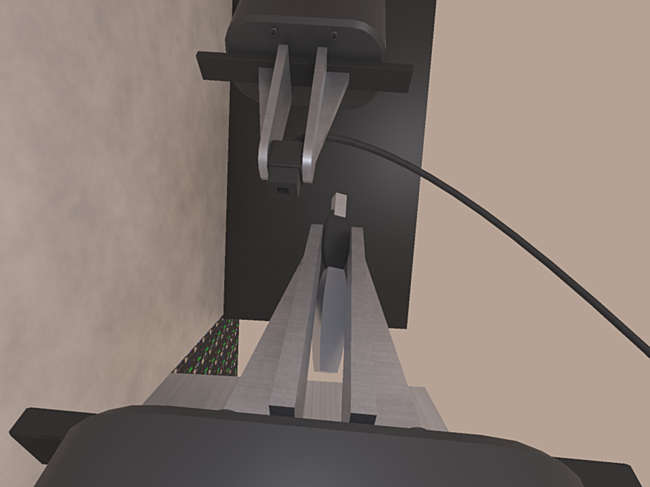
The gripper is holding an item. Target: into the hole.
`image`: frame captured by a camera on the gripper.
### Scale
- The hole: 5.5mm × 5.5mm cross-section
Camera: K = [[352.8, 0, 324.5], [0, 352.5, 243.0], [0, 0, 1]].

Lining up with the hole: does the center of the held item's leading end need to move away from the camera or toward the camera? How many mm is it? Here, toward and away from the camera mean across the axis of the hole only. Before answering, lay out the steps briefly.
Tip at (339, 196), hole at (283, 191)
Gap along the axis ≈ 10.7 mm
Pushed straight in, it lands at (341, 175)
Its miss has a component of 22.4 px toward the camera
Scale that way ≈ 1.24 px/mm
Offset = 22.4 / 1.24 = 18.1 mm
So: away, 18.1 mm
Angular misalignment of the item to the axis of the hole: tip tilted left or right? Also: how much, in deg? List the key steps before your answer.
Tip at (339, 196)
50 mm back along its center line: (330, 312)
If it were straight, that would be at (330, 312)
The difference has a component of 0.2 px right
At about 2.72 px/mm, that's 0.2 / 2.72 = 0.1 mm
Its rear end leans asin(0.1 / 50) = 0° that way
So: 0°
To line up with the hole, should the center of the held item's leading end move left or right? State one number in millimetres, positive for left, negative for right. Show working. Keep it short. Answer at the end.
Tip at (339, 196), hole at (283, 191)
Gap along the axis ≈ 10.7 mm
Pushed straight in, it lands at (341, 175)
Its miss has a component of 55.6 px right
Scale that way ≈ 2.18 px/mm
Offset = 55.6 / 2.18 = 25.5 mm
So: +25.5
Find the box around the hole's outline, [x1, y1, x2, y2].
[276, 187, 289, 194]
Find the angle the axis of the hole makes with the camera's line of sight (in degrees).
58°
